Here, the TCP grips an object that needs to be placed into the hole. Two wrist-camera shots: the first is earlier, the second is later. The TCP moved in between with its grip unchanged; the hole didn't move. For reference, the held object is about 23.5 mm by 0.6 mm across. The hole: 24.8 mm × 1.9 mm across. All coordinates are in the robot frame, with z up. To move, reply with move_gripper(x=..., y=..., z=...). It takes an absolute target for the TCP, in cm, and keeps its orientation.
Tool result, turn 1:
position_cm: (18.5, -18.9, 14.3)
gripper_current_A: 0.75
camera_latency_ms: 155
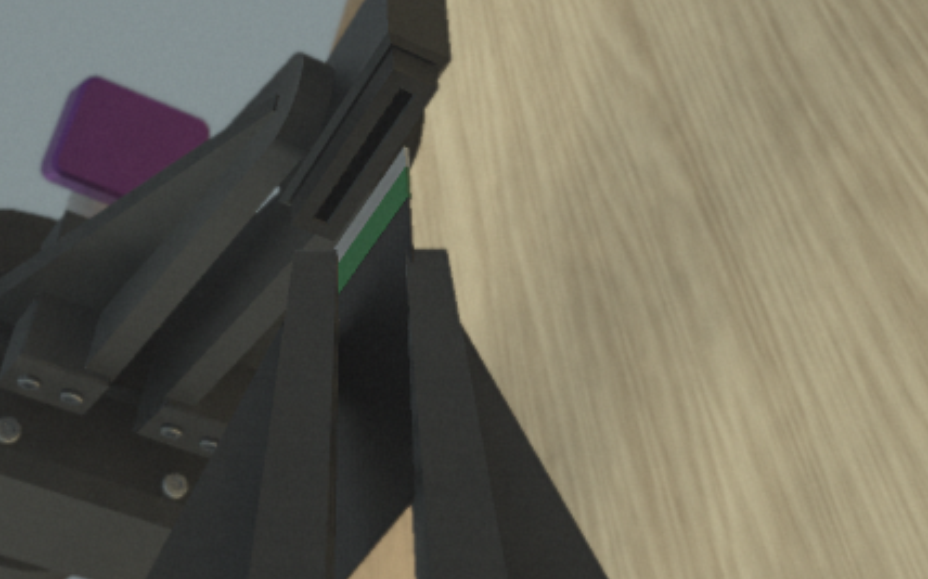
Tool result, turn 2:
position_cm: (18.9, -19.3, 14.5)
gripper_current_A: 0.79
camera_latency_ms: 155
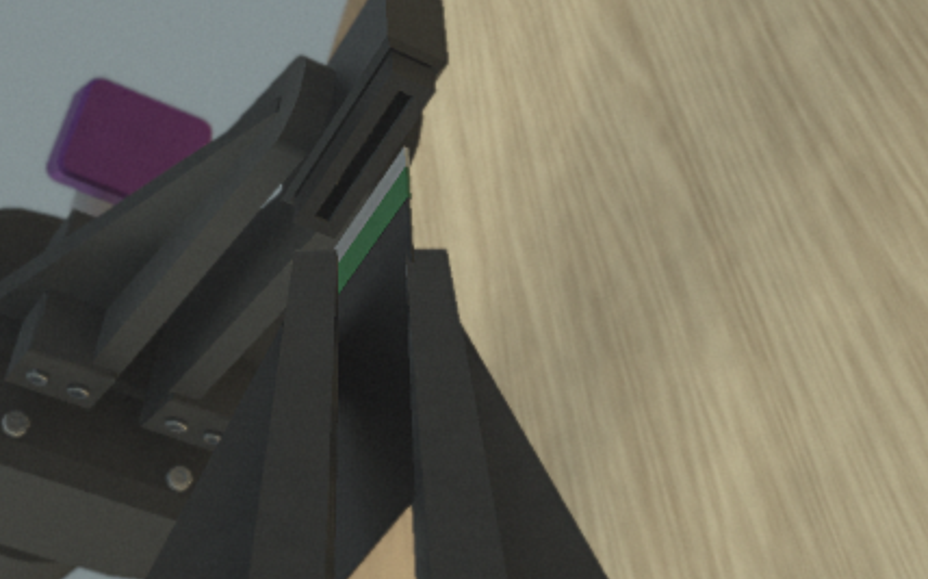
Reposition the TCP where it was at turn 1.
move_gripper(x=18.5, y=-18.9, z=14.3)
